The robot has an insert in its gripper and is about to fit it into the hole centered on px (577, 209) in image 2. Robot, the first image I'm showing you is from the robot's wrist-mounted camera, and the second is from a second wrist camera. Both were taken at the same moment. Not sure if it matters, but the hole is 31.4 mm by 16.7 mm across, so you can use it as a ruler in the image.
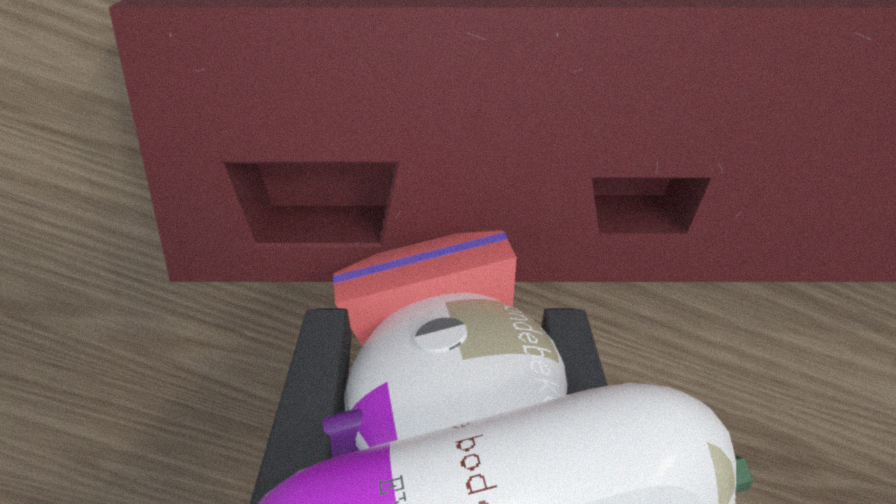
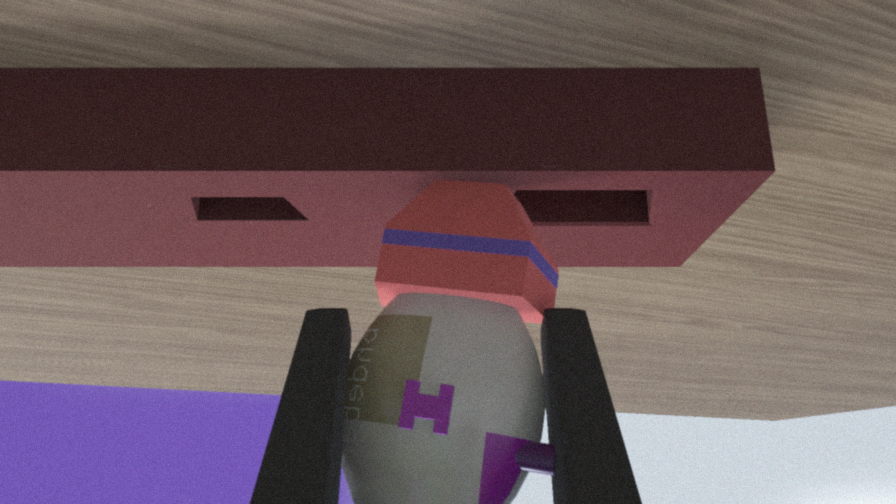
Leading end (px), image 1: [420, 261]
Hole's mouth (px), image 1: [313, 206]
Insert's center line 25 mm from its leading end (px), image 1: [440, 336]
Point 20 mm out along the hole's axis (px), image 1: [294, 260]
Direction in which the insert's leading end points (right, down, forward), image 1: [-0.16, -0.48, 0.86]
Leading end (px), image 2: [474, 191]
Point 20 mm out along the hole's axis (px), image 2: [584, 312]
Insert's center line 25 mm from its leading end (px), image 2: [451, 331]
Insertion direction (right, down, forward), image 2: [0.00, -0.95, 0.32]
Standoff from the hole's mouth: 1.3 mm
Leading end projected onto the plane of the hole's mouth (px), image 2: [474, 184]
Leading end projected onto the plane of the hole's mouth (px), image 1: [420, 258]
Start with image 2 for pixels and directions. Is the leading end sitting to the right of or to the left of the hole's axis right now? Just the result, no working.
Left
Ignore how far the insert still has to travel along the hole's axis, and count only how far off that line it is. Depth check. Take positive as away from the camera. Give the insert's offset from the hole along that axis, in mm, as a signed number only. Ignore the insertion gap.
-13.7
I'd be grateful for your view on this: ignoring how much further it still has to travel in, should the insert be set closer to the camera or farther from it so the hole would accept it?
farther
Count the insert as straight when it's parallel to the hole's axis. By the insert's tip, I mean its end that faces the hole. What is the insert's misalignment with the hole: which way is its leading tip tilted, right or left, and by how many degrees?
Right, 9.3 degrees
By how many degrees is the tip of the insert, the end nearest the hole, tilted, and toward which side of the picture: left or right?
9.3° to the right
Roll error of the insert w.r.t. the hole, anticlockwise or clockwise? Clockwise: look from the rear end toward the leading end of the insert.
Anticlockwise
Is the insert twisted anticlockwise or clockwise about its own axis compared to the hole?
Anticlockwise
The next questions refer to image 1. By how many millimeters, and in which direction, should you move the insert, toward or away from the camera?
6.7 mm toward the camera
